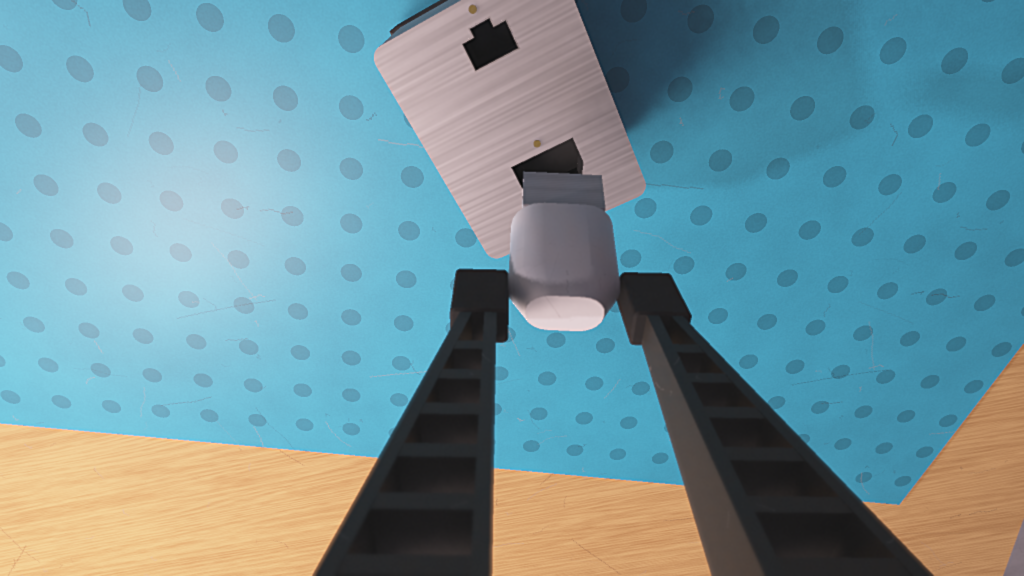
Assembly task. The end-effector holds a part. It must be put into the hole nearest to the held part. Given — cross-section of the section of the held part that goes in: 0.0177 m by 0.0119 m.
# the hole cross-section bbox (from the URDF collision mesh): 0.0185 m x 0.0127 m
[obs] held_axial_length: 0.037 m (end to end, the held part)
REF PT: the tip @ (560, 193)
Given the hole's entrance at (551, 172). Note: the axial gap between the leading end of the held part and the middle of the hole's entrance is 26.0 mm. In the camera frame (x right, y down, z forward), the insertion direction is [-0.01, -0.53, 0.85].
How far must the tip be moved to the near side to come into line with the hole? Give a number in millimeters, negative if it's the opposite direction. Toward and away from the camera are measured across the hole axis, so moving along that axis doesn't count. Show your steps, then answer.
Tip at (560, 193), hole at (551, 172)
Gap along the axis ≈ 26.0 mm
Pushed straight in, it lands at (552, 156)
Its miss has a component of 15.0 px to the near side
Scale that way ≈ 3.48 px/mm
Offset = 15.0 / 3.48 = 4.3 mm
Answer: -4.3

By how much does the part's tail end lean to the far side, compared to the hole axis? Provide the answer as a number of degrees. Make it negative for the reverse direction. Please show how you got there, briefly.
Tip at (560, 193)
30 mm back along its center line: (563, 288)
If it were straight, that would be at (573, 254)
The difference has a component of 33.4 px to the far side
At about 4.43 px/mm, that's 33.4 / 4.43 = 7.5 mm
Its tail end leans asin(7.5 / 30) = 14° that way, so its tip points to the near side
Answer: 14

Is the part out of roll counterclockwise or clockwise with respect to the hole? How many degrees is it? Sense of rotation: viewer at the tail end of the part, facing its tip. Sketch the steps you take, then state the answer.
Across its tip, its midline runs from (522, 192) to (598, 195)
Matched to the hole, that would run from (526, 206) to (596, 180)
So it's rolled about 28° clockwise
Answer: clockwise, 28°

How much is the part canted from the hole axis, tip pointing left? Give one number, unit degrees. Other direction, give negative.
-6

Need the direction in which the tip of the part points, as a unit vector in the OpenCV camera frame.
[0.04, -0.74, 0.68]

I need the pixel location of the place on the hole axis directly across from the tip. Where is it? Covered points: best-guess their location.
(558, 211)

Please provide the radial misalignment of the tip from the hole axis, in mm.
4.5 mm
